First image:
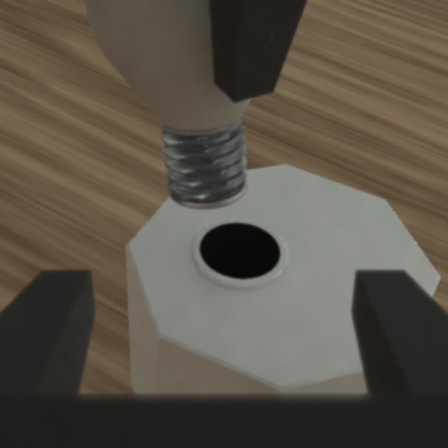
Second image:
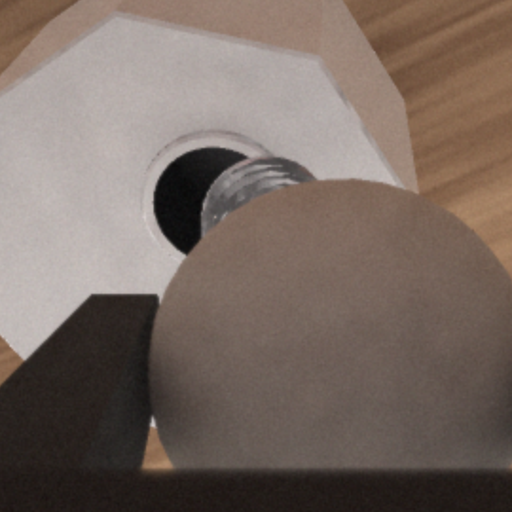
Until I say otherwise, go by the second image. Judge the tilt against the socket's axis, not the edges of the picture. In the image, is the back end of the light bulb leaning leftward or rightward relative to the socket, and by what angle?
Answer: Rightward, 14°
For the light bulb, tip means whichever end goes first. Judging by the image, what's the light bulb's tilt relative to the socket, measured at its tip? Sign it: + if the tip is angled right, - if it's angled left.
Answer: -14°
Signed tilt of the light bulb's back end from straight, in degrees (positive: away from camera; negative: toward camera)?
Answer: -4°
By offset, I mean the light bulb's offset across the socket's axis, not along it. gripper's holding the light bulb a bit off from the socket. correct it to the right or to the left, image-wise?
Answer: to the left
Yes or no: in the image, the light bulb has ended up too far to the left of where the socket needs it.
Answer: No
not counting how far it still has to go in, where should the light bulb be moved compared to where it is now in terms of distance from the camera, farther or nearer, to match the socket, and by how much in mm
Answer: farther, 4.9 mm
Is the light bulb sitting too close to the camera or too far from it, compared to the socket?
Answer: Too close
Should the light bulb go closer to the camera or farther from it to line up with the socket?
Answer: Farther
